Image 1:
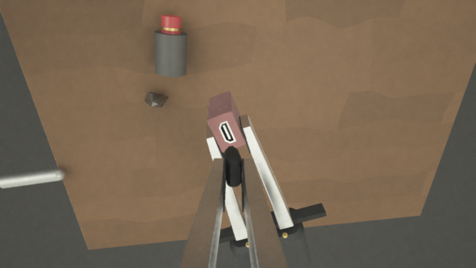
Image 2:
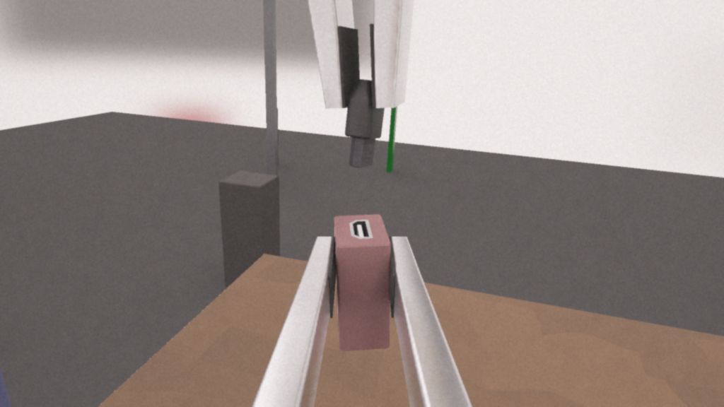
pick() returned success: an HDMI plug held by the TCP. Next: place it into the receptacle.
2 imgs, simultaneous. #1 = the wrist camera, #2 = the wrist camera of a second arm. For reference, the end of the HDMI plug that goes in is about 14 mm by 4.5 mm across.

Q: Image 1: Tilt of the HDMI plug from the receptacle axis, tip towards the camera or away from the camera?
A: Away

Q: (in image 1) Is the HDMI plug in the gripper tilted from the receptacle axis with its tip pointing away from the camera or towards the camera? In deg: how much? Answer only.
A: 10 deg away

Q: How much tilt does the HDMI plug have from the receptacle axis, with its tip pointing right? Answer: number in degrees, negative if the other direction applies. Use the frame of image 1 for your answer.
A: -5

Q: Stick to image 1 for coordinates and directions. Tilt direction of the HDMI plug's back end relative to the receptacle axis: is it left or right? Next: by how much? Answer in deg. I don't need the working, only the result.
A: 5 deg right

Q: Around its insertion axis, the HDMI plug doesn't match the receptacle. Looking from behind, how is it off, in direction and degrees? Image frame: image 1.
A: Clockwise by 22°

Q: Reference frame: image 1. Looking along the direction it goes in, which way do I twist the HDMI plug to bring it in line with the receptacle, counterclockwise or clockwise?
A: Twist it 22° counterclockwise.

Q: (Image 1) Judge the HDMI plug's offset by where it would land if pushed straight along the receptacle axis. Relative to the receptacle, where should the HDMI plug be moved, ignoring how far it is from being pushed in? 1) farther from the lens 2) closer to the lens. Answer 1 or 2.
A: 2

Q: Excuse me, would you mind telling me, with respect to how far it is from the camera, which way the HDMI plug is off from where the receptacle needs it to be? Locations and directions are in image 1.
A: Too far from the camera

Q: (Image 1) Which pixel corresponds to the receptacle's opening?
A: [226, 132]

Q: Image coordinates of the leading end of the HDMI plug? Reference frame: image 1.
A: [229, 156]

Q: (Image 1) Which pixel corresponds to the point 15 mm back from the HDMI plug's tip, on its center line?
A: [232, 167]

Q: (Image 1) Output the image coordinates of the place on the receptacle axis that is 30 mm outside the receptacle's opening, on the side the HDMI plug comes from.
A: [227, 156]

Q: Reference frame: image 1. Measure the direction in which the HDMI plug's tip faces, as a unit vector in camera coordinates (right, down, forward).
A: [-0.13, -0.30, 0.94]

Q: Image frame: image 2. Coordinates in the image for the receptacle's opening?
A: [360, 228]

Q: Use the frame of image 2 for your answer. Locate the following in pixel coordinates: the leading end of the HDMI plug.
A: [360, 165]

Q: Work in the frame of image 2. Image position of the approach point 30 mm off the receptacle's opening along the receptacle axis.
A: [359, 144]

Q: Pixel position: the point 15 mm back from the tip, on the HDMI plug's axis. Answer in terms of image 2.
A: [365, 118]

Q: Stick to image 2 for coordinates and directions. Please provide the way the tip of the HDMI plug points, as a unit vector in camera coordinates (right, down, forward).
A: [-0.11, 0.97, 0.20]

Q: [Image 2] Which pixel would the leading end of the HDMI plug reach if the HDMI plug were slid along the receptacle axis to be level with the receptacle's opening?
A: [361, 233]

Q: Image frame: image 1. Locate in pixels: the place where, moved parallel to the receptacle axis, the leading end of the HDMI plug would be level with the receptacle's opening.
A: [228, 137]
